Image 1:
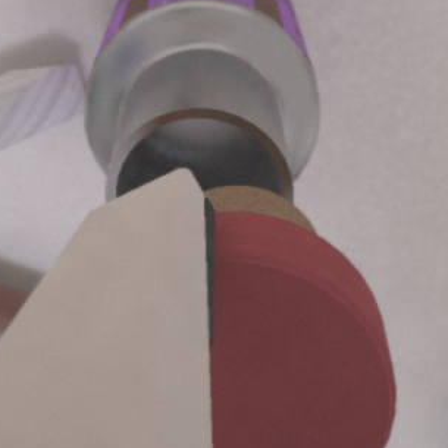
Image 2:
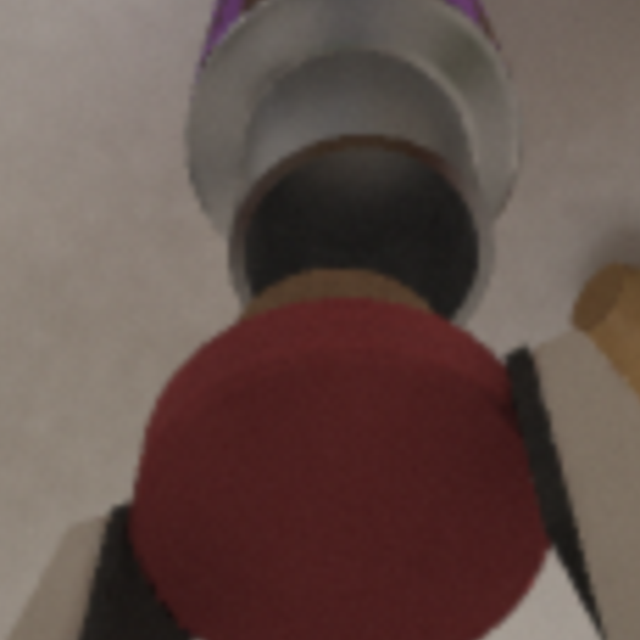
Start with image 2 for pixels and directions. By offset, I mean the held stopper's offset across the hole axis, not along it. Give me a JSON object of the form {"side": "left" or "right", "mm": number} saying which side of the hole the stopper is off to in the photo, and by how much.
{"side": "left", "mm": 4}

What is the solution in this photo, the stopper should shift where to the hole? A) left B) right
B

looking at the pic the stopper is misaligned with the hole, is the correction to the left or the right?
to the right

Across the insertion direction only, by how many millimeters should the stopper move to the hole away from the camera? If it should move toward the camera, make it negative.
-6 mm

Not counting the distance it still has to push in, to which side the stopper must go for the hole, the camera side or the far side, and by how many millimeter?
To the camera side, 6 mm.

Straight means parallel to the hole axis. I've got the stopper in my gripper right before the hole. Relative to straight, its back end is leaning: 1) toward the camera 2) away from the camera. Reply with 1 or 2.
1

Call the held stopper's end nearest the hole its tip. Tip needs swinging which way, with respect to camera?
Toward the camera.
